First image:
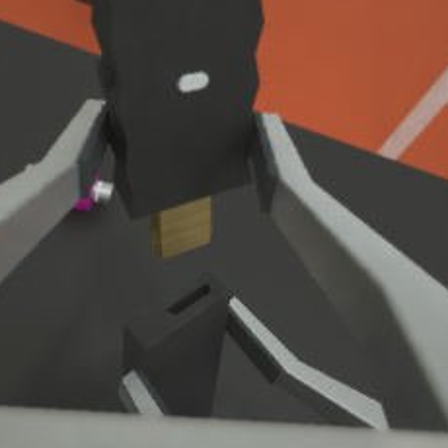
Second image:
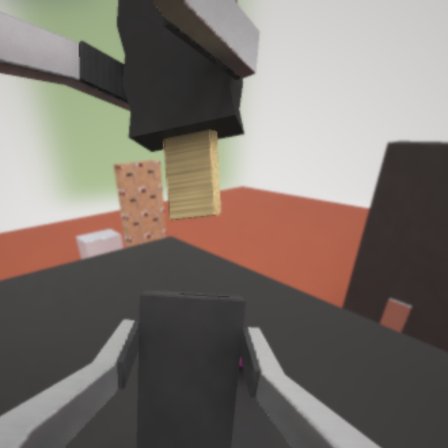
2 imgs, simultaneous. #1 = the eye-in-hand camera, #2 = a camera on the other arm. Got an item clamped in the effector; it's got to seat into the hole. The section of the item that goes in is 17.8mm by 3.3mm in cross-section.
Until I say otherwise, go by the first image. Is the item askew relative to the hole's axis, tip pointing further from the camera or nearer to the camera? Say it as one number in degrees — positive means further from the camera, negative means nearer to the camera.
+5

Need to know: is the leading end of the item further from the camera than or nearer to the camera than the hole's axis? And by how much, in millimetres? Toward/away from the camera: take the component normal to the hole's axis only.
nearer, 4 mm

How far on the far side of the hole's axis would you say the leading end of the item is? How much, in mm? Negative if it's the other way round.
-4

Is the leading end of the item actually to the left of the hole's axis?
yes

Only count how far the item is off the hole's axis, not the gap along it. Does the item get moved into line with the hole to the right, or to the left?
right

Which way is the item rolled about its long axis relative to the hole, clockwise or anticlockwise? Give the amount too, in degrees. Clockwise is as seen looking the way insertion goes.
clockwise, 18 degrees

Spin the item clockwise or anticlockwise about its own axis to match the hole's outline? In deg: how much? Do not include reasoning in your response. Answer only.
anticlockwise, 18 degrees

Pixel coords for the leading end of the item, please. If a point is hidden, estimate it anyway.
(184, 246)

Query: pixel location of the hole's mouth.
(190, 299)

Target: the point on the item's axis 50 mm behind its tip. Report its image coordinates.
(179, 90)

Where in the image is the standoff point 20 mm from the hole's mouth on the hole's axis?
(195, 251)

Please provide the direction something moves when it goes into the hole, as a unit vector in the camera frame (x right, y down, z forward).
[-0.08, 0.90, 0.44]

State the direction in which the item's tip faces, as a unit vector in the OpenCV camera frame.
[0.01, 0.86, 0.52]

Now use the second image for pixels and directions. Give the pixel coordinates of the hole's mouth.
(204, 295)

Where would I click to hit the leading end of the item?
(193, 217)

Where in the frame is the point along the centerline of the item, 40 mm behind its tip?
(183, 74)

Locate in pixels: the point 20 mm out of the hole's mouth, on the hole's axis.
(208, 235)

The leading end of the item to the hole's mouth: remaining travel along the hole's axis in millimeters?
25 mm

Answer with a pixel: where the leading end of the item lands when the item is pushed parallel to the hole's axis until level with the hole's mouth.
(188, 294)

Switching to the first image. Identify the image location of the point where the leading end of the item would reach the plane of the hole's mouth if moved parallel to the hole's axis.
(178, 309)
